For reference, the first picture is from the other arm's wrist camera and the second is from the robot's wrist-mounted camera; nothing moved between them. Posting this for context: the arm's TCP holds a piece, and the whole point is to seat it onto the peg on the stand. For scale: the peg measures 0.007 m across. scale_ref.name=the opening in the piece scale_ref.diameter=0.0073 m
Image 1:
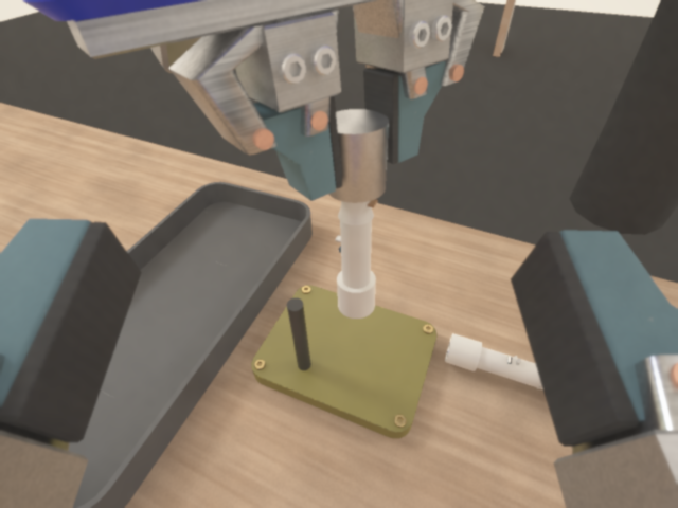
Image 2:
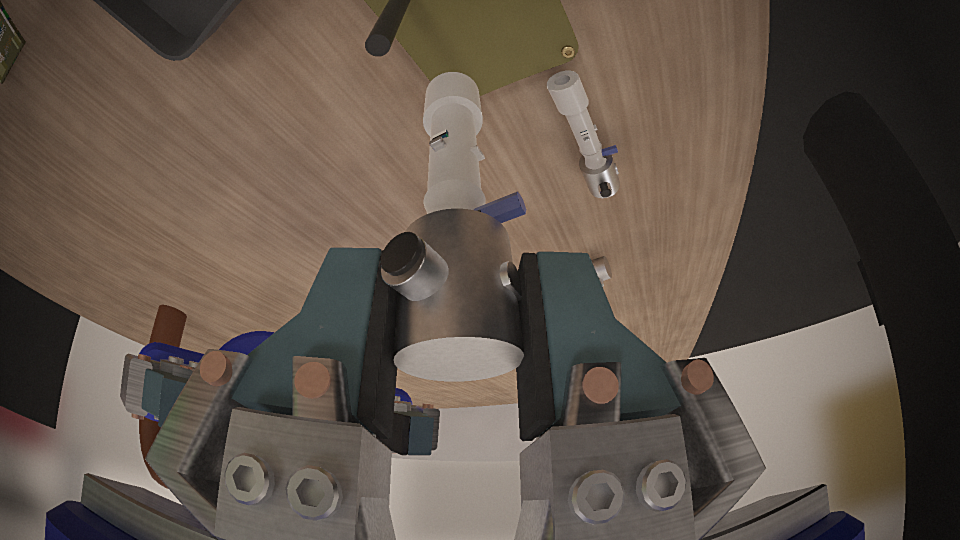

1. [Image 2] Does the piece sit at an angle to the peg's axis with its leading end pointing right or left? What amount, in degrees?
1 deg left
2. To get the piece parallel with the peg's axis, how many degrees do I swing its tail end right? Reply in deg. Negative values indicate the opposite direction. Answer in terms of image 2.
-1
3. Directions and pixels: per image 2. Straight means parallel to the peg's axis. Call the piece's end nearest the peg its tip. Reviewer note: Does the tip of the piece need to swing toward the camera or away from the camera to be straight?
The tip needs to swing 5° toward the camera.
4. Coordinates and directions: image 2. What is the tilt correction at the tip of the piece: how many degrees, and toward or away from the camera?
5° toward the camera
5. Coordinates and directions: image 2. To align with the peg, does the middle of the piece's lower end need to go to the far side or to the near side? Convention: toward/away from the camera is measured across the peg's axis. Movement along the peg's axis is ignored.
near side
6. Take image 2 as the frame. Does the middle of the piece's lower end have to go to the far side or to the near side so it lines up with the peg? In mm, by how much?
10.9 mm to the near side
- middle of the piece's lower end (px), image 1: (356, 305)
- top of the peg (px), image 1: (294, 304)
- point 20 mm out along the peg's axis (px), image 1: (289, 272)
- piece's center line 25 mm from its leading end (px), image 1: (356, 259)
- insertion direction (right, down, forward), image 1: [0.02, 0.71, 0.71]
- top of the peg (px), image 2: (377, 45)
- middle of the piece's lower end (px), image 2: (452, 94)
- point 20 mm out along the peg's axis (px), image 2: (360, 83)
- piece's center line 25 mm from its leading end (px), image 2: (453, 144)
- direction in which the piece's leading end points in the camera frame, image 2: [-0.04, -0.84, 0.55]
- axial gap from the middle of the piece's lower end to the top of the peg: 0.8 mm
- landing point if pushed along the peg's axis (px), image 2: (452, 93)
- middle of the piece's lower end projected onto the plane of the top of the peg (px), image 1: (356, 306)
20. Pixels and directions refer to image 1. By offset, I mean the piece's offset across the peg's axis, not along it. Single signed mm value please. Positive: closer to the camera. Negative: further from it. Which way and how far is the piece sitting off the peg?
3.4
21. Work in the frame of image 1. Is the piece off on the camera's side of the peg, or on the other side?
the camera's side
